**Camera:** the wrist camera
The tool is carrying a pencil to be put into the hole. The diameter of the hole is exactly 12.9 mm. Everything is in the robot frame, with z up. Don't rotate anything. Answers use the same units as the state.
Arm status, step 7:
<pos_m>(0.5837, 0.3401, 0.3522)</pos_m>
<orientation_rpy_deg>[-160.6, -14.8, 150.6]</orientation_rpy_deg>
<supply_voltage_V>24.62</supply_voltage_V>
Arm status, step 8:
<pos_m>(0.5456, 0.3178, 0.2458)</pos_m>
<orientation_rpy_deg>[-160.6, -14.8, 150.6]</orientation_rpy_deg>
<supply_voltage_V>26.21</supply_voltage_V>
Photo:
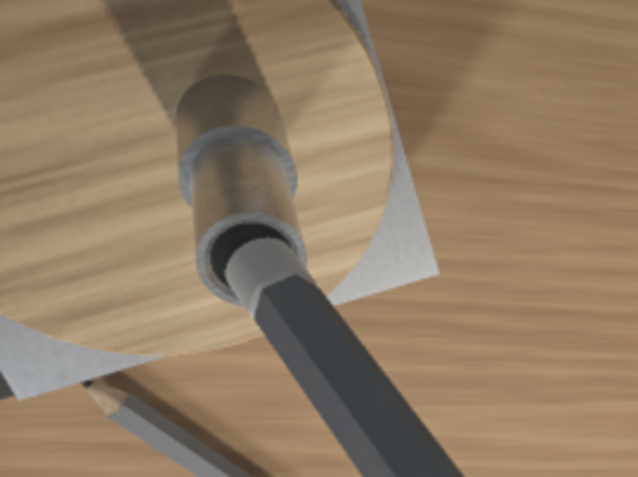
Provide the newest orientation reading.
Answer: [-160.6, -14.8, 150.6]
